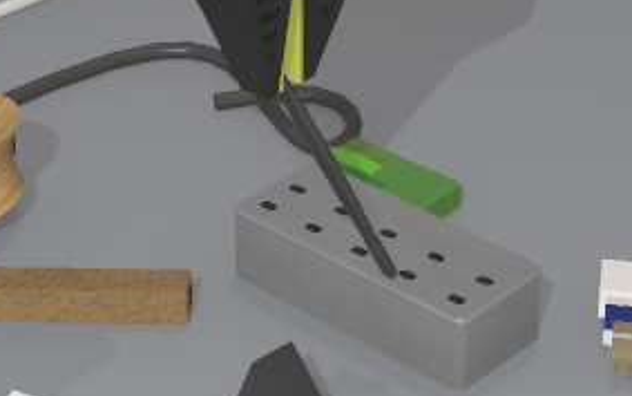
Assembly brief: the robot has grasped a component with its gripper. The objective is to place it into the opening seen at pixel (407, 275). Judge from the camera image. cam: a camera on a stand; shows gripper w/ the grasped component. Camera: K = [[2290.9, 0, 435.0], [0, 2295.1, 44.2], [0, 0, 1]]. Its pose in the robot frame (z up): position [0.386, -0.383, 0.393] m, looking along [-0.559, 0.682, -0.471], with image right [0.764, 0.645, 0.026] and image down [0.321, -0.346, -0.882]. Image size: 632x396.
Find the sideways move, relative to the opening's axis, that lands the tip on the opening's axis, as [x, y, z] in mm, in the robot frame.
[-1.3, 8.1, 0.0]

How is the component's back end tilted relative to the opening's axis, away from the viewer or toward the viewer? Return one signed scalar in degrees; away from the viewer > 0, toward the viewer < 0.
6

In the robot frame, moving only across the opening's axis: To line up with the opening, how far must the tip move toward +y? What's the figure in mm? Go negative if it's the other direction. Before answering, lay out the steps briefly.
Move to the right ≈ 4.3 mm, along [0.76, 0.65, 0.00]
Move away from the viewer ≈ 7.0 mm, along [-0.65, 0.76, 0.00]
y: 4.3 × 0.65 + 7.0 × 0.76 = 8.1 mm
Answer: 8.1

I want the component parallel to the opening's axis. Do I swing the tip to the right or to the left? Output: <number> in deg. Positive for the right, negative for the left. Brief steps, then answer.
Tip at [392, 276]
50 mm back along its center line: [310, 132]
If it were straight, that would be at [395, 123]
The difference has a component of 85.8 px to the left
At about 3.64 px/mm, that's 85.8 / 3.64 = 23.6 mm
Its back end leans asin(23.6 / 50) = 28° that way, so its tip points to the right
Answer: -28

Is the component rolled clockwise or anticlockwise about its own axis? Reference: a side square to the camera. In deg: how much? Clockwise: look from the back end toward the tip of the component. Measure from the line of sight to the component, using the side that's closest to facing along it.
Hard to tell from this view: probably between 2° clockwise and 46° anticlockwise. I'd look again from closer, or from another side.

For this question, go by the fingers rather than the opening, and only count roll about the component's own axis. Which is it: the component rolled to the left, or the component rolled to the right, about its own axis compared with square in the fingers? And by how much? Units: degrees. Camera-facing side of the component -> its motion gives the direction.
Unclear from this view: probably between 40° left and 9° right. A closer look or another angle would help.

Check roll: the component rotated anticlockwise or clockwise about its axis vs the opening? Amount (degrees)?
Unclear from this view: somewhere between 37° clockwise and 11° anticlockwise. I'd look again from closer, or from another side.

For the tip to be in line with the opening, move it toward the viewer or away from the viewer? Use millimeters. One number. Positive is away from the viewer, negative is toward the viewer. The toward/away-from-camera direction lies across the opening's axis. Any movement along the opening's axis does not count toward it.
7.0

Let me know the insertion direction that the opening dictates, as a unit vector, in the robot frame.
[0.00, 0.00, -1.00]

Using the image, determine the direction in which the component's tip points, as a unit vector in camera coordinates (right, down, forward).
[0.45, 0.83, 0.34]

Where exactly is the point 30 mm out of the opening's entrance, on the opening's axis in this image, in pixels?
[409, 185]

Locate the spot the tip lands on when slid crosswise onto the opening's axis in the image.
[407, 262]

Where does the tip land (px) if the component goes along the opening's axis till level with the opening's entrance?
[392, 288]
